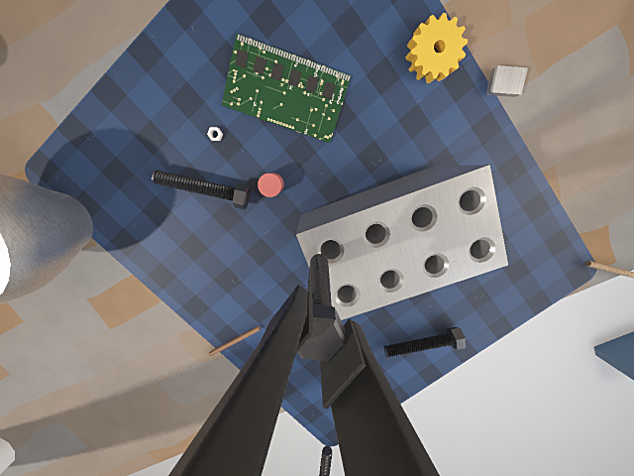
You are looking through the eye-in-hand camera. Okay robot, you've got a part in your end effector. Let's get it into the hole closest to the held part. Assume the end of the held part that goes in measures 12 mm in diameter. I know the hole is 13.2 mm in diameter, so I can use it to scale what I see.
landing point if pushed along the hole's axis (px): [319, 261]
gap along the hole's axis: 0 mm
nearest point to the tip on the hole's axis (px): [330, 251]
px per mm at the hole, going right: 1.6
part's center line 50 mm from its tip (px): [318, 303]
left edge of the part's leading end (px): [310, 263]
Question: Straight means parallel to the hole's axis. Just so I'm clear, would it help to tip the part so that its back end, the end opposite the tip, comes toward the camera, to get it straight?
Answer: Yes
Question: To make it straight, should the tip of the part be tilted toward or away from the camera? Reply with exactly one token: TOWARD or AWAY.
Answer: AWAY
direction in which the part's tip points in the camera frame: [0.01, -0.30, 0.95]
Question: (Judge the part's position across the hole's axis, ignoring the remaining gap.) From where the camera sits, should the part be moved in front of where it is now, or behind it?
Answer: in front
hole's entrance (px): [330, 250]
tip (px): [319, 261]
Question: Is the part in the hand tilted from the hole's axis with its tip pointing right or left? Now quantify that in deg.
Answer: right, 2°
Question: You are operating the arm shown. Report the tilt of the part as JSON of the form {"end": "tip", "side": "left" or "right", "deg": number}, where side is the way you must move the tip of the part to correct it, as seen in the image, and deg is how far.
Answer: {"end": "tip", "side": "left", "deg": 2}
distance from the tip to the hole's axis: 10 mm
